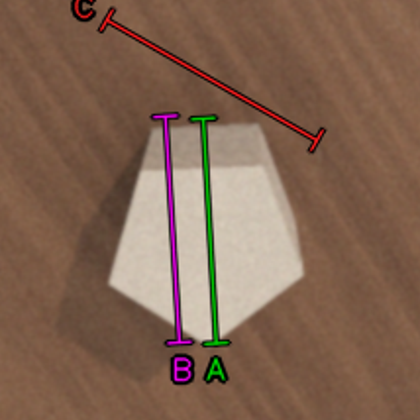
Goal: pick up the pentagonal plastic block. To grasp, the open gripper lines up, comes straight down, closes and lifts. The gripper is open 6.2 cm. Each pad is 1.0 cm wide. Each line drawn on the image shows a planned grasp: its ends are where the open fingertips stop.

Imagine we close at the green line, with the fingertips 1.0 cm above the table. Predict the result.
It's held firmly, and lifts cleanly.
